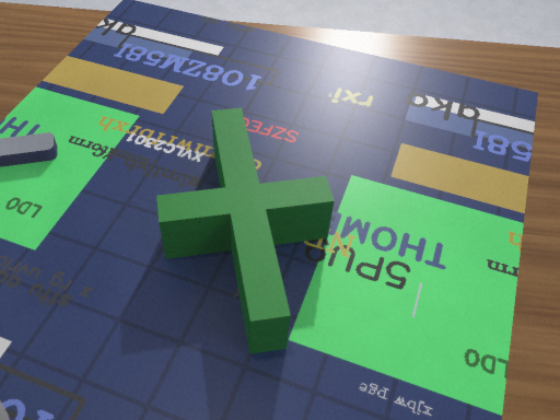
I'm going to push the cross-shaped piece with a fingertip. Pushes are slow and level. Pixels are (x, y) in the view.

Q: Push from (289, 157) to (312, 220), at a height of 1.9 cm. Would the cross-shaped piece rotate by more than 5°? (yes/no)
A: yes
